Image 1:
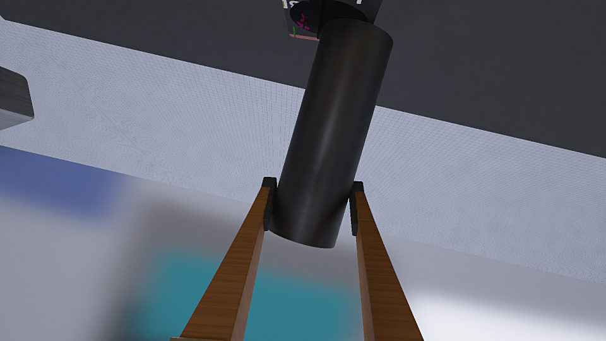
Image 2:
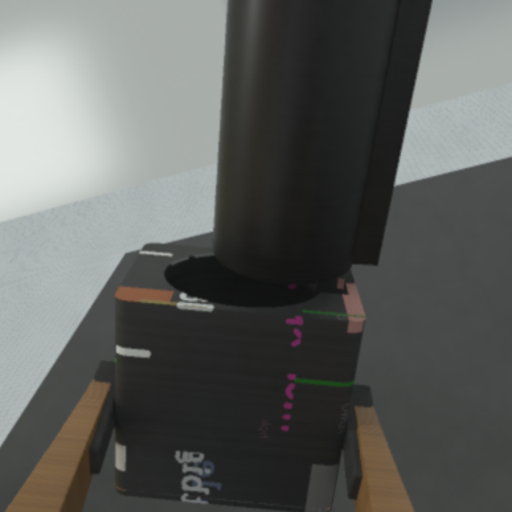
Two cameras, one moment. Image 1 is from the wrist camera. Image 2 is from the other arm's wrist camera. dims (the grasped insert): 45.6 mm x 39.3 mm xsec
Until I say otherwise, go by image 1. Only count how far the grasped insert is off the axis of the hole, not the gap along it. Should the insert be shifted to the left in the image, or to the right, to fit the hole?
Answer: It should be shifted to the left.

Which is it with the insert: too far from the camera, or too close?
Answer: Too far from the camera, 10 mm.

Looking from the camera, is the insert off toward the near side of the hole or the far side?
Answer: Far side

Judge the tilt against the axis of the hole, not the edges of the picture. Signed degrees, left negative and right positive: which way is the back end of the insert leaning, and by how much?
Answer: -7°

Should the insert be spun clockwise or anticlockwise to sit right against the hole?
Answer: clockwise

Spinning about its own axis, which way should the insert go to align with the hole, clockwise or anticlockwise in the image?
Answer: It should go clockwise.
